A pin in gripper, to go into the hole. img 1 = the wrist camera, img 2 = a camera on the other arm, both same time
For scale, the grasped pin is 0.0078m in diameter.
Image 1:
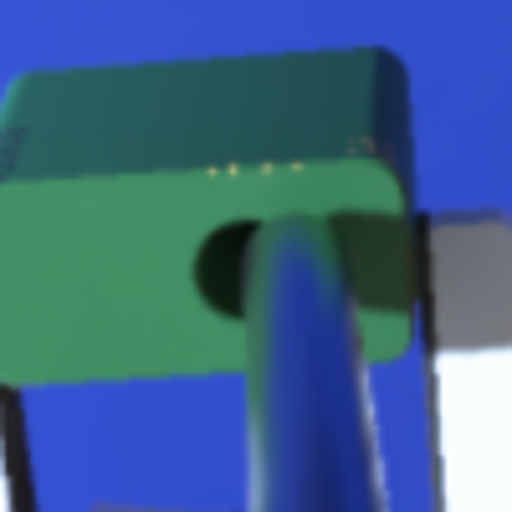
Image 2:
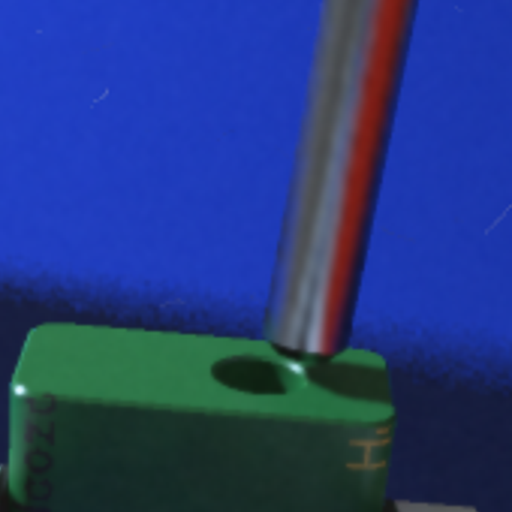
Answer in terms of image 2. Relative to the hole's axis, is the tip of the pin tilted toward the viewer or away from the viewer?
Toward
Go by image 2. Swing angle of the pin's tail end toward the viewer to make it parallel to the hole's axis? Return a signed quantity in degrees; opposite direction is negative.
7.1
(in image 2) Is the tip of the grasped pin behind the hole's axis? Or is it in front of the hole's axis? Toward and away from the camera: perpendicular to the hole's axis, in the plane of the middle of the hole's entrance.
Behind
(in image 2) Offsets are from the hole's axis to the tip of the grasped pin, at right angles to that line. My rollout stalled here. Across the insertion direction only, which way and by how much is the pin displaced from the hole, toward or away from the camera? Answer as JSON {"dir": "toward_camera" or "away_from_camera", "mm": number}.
{"dir": "away_from_camera", "mm": 1.7}
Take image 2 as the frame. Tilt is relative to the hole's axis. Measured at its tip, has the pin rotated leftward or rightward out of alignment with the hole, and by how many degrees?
Leftward, 4.2°
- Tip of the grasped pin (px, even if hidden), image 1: [296, 259]
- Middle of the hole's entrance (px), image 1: [251, 273]
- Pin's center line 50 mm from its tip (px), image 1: [317, 507]
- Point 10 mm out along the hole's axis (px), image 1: [242, 329]
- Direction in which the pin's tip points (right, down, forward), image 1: [-0.03, -0.41, 0.91]
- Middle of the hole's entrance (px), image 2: [259, 374]
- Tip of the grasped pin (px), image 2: [301, 354]
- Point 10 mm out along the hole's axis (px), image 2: [271, 266]
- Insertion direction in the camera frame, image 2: [-0.07, 0.87, 0.48]
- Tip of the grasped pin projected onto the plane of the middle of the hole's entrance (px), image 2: [299, 371]
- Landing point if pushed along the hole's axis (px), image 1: [297, 251]
